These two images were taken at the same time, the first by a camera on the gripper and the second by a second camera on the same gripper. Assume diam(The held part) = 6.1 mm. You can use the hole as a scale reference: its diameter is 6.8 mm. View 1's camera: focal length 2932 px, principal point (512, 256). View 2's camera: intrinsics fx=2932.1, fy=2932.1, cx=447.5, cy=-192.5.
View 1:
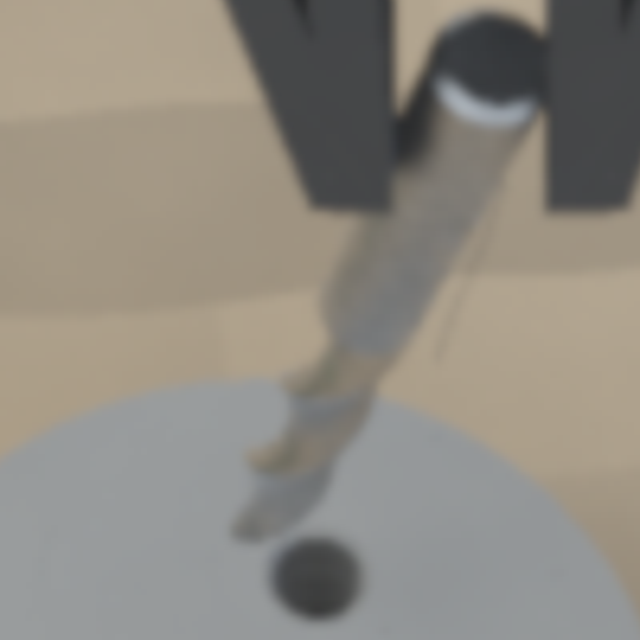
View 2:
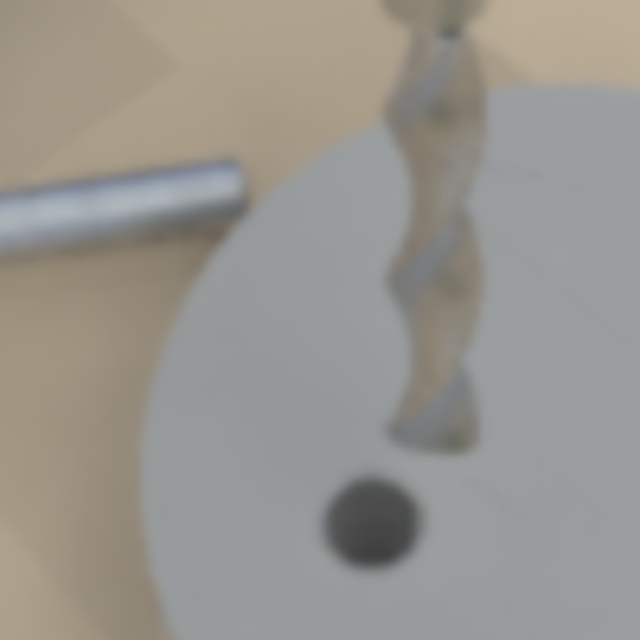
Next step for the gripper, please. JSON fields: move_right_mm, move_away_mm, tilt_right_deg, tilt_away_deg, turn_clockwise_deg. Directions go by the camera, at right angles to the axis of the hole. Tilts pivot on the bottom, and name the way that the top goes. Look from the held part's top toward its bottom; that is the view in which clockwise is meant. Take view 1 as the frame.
{"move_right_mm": 4.1, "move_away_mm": 2.3, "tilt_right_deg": -8, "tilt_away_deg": 6, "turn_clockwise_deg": 0}
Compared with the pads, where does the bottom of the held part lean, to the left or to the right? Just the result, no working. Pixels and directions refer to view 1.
Left
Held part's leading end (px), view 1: (264, 512)
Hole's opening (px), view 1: (318, 575)
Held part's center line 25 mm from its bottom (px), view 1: (323, 396)
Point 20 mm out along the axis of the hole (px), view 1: (327, 468)
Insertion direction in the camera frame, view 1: [-0.09, 0.46, 0.88]
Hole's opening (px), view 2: (371, 518)
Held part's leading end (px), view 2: (432, 437)
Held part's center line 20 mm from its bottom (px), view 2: (433, 239)
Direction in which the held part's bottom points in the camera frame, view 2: [-0.01, 0.74, 0.67]
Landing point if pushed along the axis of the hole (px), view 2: (432, 547)
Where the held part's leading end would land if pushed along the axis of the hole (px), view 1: (261, 601)
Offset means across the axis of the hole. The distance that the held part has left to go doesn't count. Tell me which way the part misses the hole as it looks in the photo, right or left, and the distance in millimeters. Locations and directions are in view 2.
Right, 4 millimeters
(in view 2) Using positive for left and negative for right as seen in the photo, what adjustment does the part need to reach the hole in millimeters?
+4 mm
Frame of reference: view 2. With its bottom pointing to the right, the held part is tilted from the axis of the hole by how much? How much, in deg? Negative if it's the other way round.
-1
